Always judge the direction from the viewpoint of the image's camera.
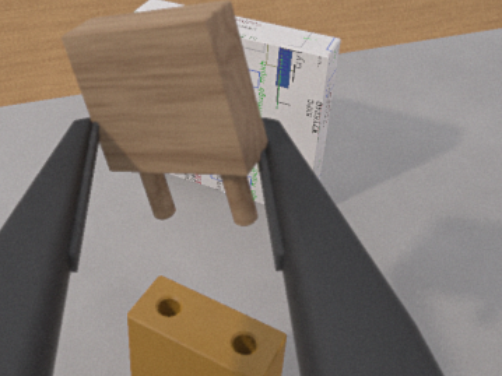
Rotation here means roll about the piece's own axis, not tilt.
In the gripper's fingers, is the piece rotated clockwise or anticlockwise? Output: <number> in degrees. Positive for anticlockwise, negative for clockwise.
-31
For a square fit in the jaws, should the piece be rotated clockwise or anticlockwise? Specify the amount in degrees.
Anticlockwise, 31 deg
